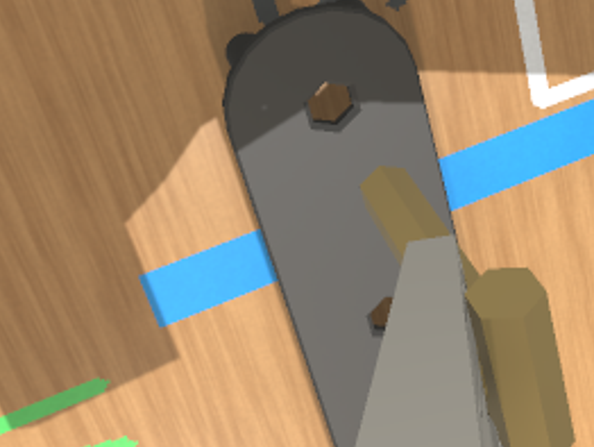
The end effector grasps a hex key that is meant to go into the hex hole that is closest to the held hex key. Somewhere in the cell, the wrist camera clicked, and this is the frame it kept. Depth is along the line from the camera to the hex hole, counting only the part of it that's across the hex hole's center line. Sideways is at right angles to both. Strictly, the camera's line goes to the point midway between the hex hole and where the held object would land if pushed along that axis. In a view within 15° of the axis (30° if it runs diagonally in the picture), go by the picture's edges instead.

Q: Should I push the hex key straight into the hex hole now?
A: Yes. It's lined up and straight, so guide it straight in.
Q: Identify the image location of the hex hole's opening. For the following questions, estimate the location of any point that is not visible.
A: (332,106)
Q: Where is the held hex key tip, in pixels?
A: (384,186)
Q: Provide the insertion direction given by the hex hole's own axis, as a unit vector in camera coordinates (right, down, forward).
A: [-0.31, -0.36, 0.88]
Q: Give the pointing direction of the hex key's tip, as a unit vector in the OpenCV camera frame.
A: [-0.31, -0.36, 0.88]
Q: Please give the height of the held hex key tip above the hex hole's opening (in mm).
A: 19 mm
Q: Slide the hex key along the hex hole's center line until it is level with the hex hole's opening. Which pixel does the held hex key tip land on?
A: (332,106)
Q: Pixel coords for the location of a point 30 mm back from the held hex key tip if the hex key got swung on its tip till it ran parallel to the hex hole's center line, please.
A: (505,375)
